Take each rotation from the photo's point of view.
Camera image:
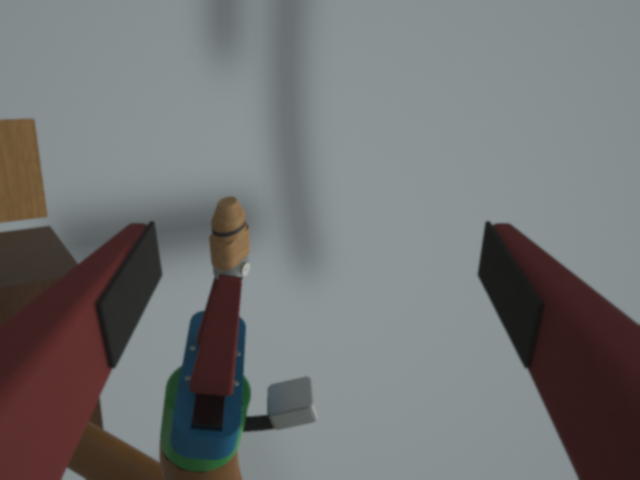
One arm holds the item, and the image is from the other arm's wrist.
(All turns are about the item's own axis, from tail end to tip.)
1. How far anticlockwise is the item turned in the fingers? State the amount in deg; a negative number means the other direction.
-31
